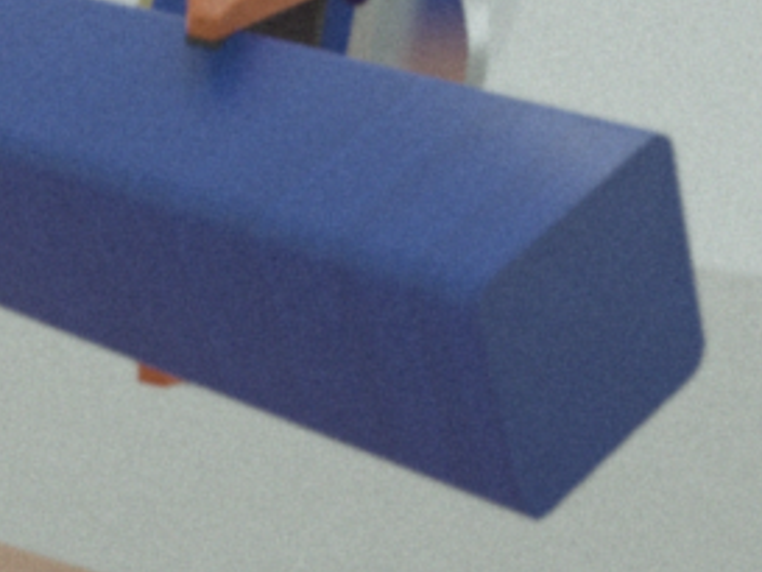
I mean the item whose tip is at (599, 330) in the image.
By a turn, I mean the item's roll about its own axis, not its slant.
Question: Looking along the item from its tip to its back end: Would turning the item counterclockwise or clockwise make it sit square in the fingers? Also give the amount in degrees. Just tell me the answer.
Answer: 27° clockwise
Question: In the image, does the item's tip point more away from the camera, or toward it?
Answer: toward
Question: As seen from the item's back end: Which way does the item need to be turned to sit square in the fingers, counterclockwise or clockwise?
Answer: counterclockwise
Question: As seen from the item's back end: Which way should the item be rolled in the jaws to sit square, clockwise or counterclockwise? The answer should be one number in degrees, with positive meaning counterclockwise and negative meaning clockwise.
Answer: 27
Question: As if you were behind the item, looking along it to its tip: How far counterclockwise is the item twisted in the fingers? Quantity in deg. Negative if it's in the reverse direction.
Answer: -27
